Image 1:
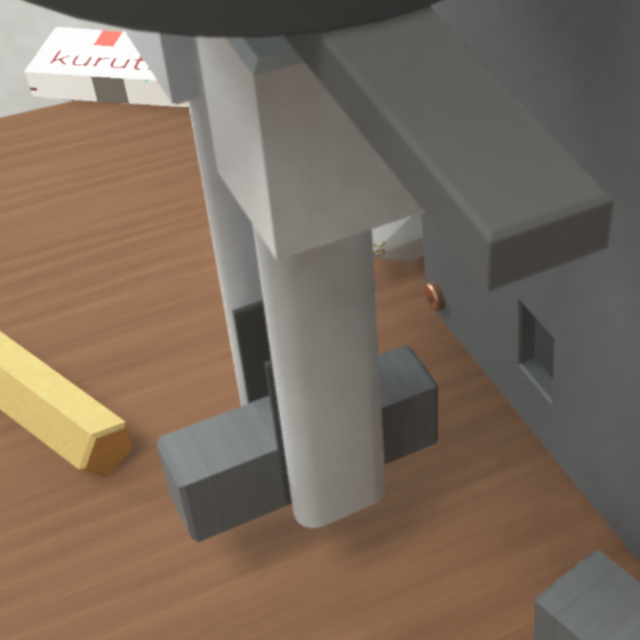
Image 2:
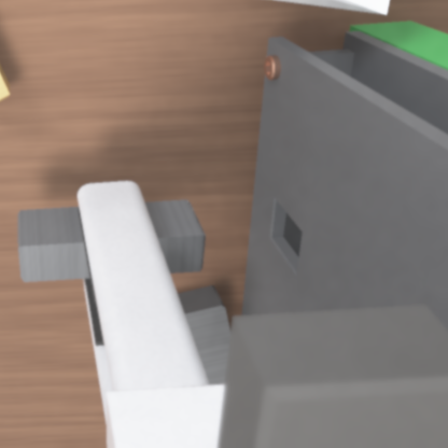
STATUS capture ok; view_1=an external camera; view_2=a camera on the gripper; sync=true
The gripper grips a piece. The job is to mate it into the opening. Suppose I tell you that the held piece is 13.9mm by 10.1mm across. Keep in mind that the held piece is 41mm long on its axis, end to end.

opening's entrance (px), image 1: (535, 352)
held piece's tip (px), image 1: (425, 393)
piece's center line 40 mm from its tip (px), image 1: (180, 489)
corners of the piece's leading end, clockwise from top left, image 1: (412, 349), (438, 385), (438, 436), (413, 400)
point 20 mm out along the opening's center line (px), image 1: (427, 394)
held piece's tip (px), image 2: (196, 234)
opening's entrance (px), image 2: (284, 235)
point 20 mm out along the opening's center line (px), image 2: (196, 240)
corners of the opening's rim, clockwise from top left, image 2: (274, 199), (301, 232), (295, 273), (270, 237)
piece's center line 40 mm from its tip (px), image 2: (23, 245)
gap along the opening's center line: 19.9 mm
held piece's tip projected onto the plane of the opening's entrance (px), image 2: (284, 229)
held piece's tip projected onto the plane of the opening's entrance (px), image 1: (531, 351)
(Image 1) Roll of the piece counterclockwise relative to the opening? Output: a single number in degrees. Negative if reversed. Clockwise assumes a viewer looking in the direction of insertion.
-4
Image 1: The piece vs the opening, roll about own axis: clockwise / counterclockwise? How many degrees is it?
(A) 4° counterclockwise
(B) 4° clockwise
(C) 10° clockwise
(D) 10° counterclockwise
B
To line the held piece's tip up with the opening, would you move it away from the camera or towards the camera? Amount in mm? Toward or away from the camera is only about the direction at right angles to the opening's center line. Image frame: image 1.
towards, 1.3 mm
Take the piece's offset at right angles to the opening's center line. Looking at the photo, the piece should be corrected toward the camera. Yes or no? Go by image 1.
Yes
